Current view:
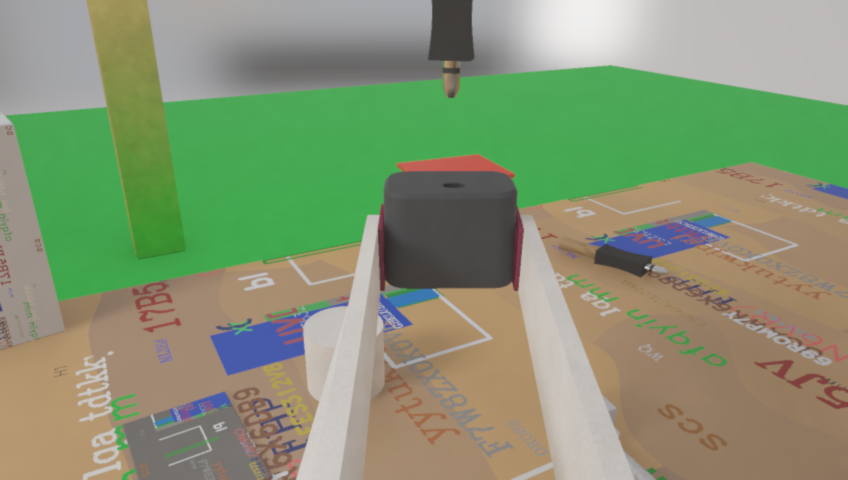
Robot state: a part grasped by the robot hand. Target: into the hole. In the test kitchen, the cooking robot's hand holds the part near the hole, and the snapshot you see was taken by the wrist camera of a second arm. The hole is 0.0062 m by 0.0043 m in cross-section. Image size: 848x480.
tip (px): (450, 97)
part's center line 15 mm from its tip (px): (451, 48)
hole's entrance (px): (454, 185)
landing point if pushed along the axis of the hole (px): (450, 155)
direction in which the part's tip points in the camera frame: [0.00, 0.92, 0.39]
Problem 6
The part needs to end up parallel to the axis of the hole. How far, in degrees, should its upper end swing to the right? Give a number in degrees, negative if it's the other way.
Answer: 0
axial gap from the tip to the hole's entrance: 18.6 mm
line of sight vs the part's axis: 79°
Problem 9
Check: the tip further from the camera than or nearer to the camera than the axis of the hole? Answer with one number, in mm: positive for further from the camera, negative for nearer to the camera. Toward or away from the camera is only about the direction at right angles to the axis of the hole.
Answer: 31.6
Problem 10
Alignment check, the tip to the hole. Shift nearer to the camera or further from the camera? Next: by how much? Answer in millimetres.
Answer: 31.6 mm nearer
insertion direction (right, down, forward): [0.00, 0.92, 0.39]
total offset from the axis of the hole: 31.6 mm
